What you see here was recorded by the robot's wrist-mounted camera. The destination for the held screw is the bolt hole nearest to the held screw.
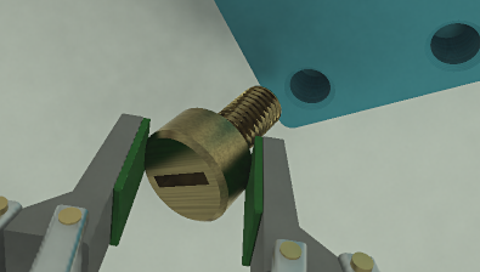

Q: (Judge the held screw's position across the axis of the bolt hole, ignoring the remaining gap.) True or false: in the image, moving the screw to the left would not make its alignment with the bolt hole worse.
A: False
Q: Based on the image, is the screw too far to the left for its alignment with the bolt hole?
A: Yes
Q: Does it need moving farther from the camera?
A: Yes.
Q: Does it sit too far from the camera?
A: No.
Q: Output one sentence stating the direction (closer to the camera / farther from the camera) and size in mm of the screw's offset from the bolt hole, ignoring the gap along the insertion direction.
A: The screw is 2.7 mm closer to the camera.
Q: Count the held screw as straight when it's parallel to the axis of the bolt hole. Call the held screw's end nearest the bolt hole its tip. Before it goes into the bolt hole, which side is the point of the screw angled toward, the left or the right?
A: It's angled toward the right.
